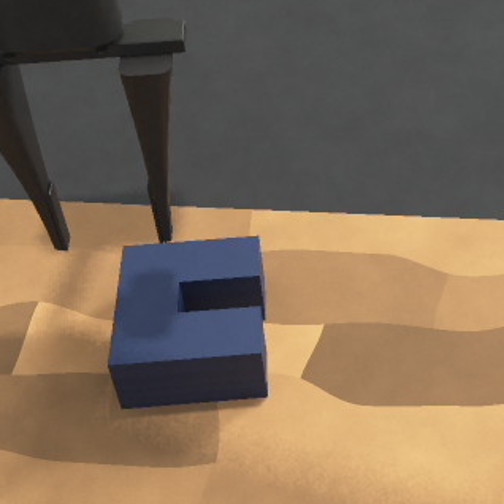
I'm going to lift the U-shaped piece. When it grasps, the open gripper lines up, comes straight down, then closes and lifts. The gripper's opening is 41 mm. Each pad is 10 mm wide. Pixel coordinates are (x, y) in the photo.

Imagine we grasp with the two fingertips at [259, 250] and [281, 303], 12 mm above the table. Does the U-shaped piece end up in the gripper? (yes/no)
no
